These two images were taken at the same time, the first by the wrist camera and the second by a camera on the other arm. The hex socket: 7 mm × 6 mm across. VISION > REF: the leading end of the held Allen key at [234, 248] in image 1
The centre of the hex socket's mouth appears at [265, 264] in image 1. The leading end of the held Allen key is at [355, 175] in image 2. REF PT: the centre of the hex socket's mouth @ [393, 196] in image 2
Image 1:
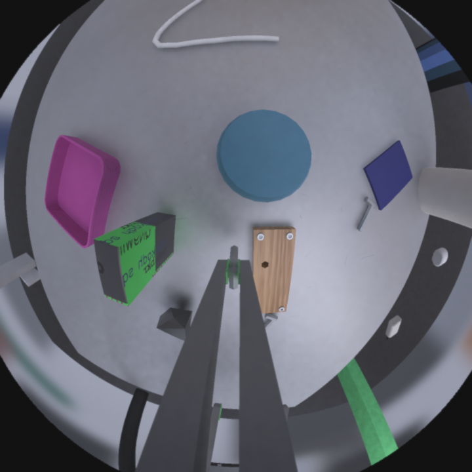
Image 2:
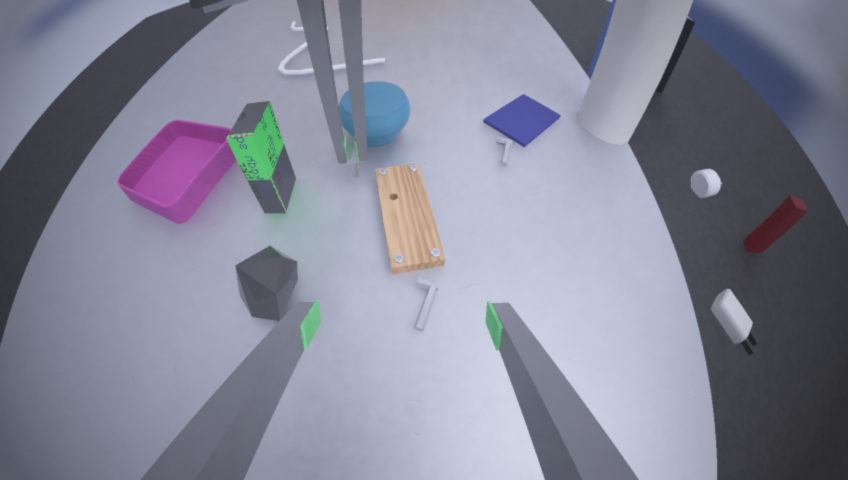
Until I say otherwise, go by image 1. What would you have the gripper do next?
Swing the held Allen key's rear end 9° closer to the camera, pivoting on its leading end. Move the held Allen key 22.9 mm right and 22.1 mm farther from the camera. Then push it straight in.
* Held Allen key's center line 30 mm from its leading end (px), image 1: [233, 273]
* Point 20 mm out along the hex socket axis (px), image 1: [268, 276]
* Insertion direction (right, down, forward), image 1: [0.00, -0.25, 0.97]
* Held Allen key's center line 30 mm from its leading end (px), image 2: [351, 149]
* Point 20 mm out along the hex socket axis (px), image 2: [392, 178]
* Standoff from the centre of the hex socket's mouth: 8.6 mm
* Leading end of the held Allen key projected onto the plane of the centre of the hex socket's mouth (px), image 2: [357, 182]
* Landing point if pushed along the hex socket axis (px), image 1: [234, 244]
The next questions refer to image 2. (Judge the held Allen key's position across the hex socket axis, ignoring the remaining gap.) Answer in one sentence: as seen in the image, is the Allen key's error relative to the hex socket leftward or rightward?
Its error is leftward.
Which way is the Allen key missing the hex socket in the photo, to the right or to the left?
It's missing it to the left.
